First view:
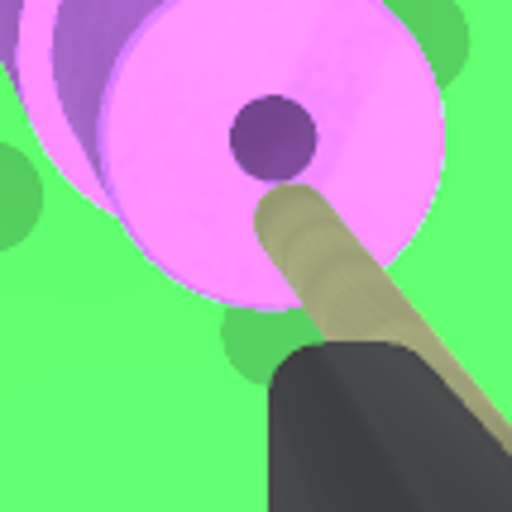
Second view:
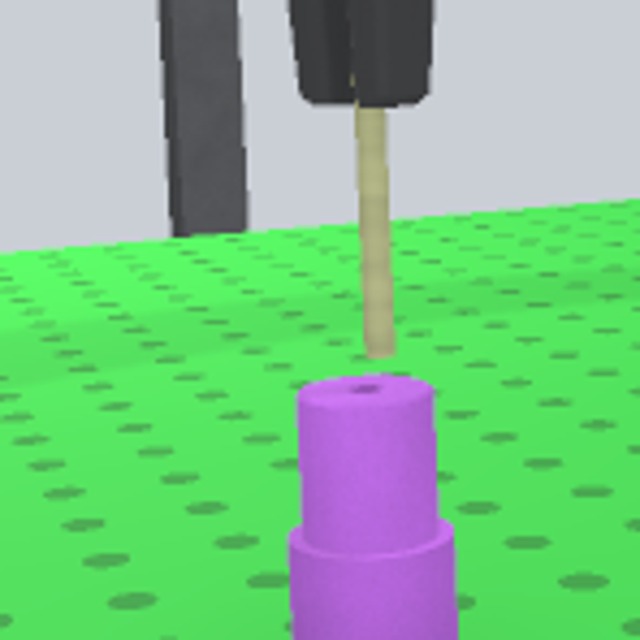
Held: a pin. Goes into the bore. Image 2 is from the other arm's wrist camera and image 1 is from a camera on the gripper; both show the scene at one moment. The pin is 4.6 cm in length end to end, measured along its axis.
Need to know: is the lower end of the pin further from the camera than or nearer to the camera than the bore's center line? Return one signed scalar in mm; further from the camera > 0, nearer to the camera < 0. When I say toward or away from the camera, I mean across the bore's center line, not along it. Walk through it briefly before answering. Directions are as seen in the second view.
The second view: leading end at [380, 355], bore at [364, 389]
The first view: leading end at [293, 221], bore at [273, 138]
Let g be the gap along the axis, d the offset away from the second view's camera, and s the offset to the right in the second view
s ≈ 2.2 mm
In the second view it looks 4.4 mm out along the axis: 0.97 g + 0.22 d = 4.4
In the first view it looks 3.7 mm out along the axis: 0.32 g + 0.94 d + 0.14 s = 3.7
Solving: g = 4.0 mm, d = 2.2 mm
Answer: 2.2
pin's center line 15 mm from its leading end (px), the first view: [366, 318]
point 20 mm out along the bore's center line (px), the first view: [368, 255]
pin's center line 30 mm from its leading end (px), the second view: [370, 130]
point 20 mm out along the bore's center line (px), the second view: [358, 239]
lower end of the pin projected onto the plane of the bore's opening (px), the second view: [381, 384]
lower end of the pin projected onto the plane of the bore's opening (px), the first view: [276, 199]
